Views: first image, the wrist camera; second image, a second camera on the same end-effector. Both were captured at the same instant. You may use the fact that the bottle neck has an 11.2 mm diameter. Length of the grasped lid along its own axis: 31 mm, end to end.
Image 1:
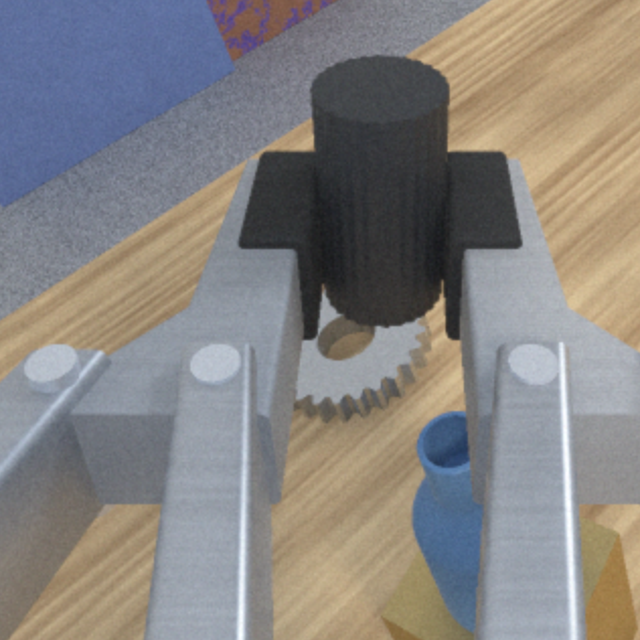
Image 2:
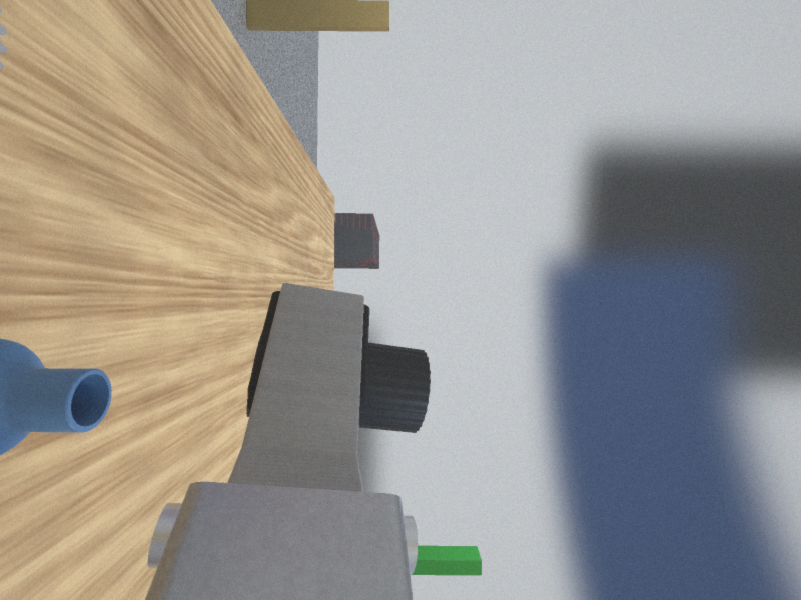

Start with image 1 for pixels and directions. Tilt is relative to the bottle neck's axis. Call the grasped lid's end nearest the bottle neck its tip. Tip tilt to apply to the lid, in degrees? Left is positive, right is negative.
-14°

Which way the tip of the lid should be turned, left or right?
It should be turned to the right.

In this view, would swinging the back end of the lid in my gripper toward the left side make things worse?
No

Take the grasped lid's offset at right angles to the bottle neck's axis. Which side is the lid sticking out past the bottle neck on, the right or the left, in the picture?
left

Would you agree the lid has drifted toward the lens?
No

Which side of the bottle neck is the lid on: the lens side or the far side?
the far side

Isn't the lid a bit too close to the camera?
No
